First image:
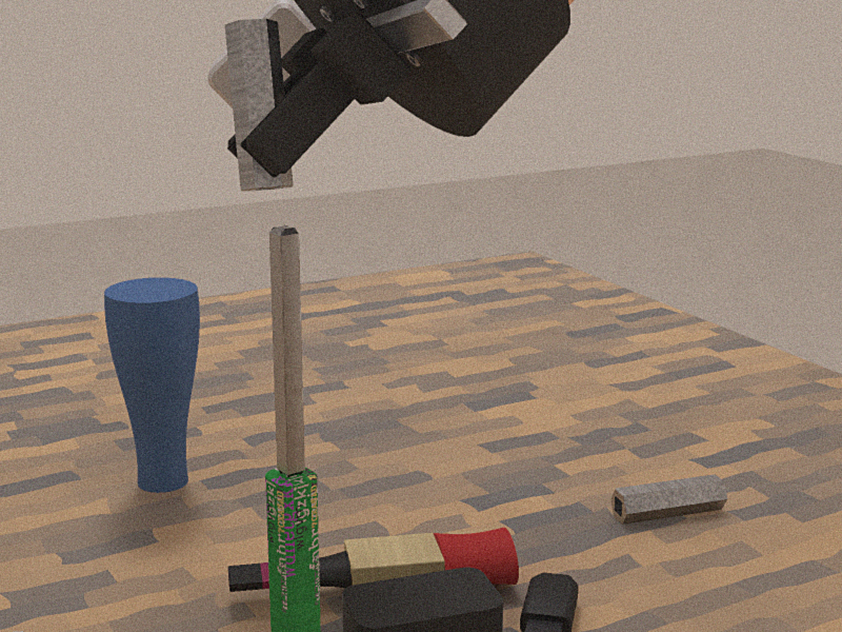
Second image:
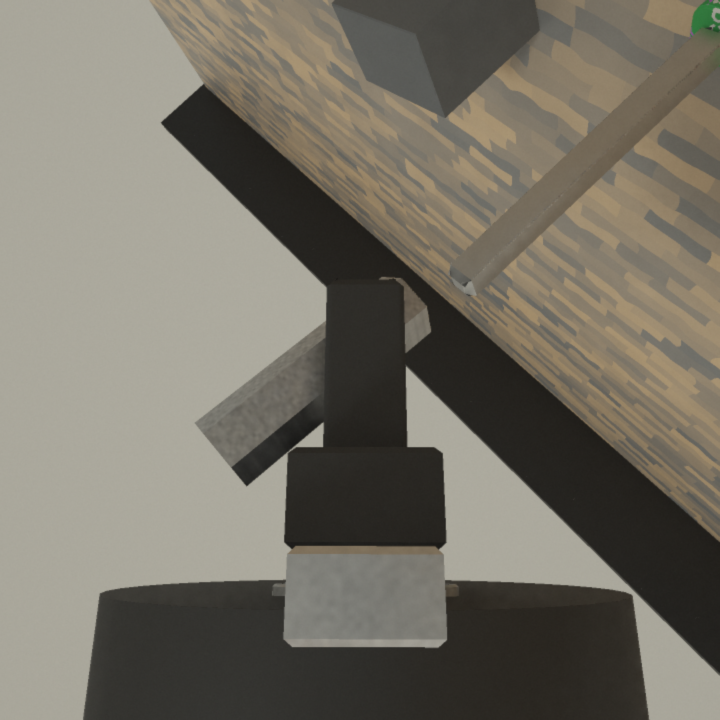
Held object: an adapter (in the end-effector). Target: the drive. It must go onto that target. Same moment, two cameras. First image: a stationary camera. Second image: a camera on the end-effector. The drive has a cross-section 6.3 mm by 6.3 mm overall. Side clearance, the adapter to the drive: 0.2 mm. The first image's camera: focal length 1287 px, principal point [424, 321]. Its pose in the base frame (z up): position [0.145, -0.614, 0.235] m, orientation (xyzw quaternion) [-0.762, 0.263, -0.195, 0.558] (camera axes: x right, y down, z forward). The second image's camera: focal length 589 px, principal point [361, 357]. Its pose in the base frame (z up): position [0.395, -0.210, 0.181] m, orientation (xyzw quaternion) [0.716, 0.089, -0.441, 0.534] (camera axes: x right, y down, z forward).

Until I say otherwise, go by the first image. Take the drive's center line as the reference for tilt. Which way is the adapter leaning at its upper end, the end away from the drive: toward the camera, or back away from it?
Back away from it
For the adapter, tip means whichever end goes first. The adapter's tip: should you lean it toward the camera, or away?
away
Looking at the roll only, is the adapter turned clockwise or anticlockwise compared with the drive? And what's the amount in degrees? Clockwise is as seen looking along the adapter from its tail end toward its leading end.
3.3° anticlockwise
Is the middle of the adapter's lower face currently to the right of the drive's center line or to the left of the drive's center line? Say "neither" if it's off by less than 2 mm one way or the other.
left
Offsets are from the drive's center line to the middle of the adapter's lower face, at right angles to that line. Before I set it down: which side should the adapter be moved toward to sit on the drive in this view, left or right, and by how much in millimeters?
Right, 4.3 millimeters
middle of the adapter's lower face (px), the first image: [267, 189]
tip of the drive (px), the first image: [283, 227]
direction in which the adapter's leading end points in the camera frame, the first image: [0.09, 0.99, 0.07]
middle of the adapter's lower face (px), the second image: [407, 303]
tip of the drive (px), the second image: [458, 285]
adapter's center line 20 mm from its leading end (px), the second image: [331, 364]
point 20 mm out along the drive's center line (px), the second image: [387, 352]
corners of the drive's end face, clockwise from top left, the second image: [446, 271], [464, 285], [469, 298], [452, 284]
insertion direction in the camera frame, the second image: [0.73, -0.69, 0.04]
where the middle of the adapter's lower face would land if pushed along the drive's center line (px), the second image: [445, 267]
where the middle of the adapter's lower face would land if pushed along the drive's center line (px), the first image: [268, 225]
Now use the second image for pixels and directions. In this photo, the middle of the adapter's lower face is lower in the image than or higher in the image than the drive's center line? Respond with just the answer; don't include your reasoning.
higher
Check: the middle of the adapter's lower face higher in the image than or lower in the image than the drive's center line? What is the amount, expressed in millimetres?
4.3 mm higher
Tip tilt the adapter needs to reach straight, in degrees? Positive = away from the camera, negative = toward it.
-13.7°
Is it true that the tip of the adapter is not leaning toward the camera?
Yes
